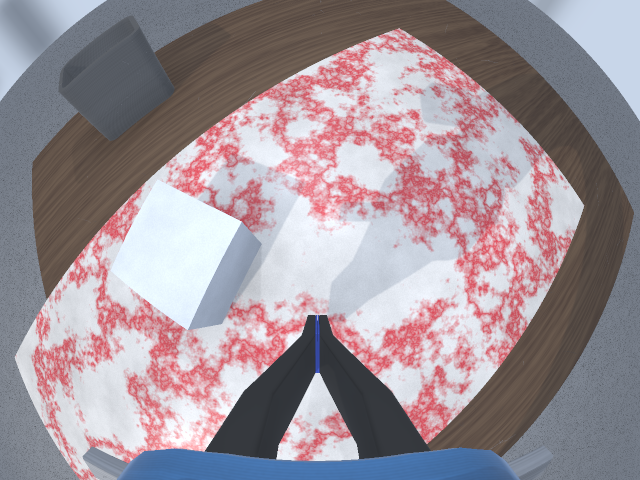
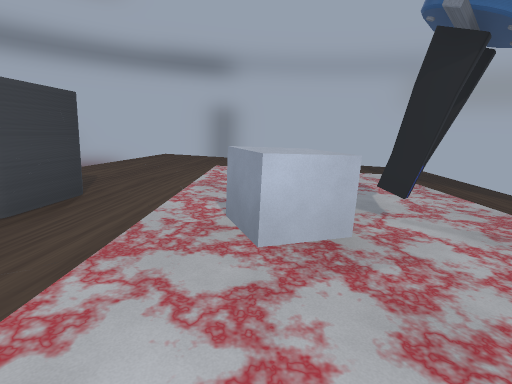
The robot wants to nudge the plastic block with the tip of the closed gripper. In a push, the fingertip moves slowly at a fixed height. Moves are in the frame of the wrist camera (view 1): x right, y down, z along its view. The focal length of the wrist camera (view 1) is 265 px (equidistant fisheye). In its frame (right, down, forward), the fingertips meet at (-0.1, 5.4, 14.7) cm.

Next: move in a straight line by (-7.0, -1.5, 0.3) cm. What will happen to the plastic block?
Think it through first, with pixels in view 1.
The push goes from (317, 332) to (204, 302).
In view 1, it goes mostly left.
The center of mass is at (188, 256).
The push's line passes below the center of mass.
Pushing left, below the center of mass, turns it clockwise.
Answer: It slides, and turns clockwise by about 15° (seen from above).

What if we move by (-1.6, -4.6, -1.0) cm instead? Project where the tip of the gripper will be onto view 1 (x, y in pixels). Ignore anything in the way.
(285, 254)

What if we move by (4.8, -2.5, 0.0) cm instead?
(400, 289)

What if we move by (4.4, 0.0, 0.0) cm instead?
(391, 330)
